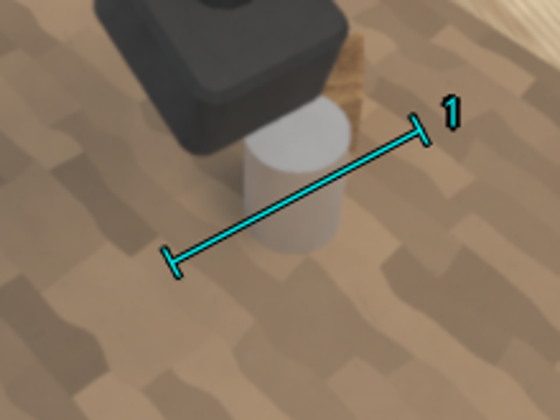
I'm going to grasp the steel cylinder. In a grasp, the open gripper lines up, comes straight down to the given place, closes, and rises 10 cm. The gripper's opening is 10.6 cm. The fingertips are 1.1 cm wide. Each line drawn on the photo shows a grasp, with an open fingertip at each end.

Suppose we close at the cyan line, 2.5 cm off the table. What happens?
It's held firmly, and lifts cleanly.
